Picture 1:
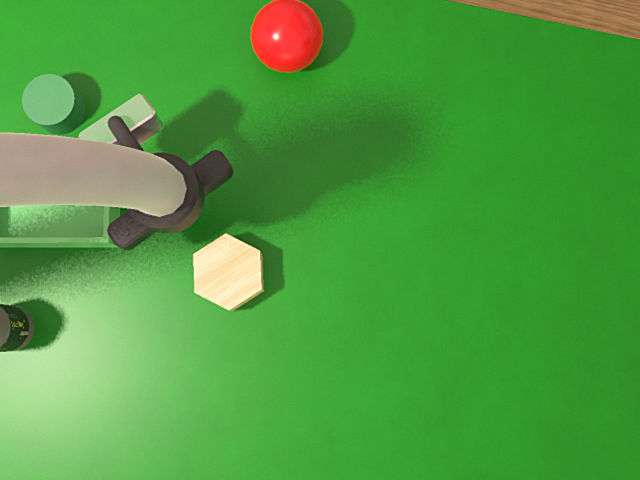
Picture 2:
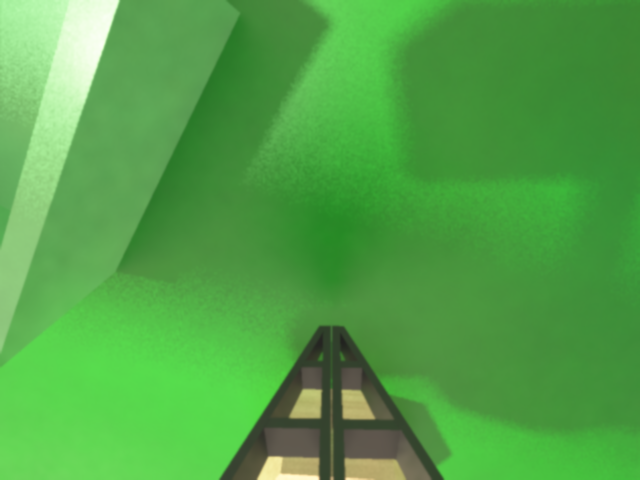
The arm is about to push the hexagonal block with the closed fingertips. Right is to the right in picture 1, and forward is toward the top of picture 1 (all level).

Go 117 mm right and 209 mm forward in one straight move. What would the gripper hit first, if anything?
The ball
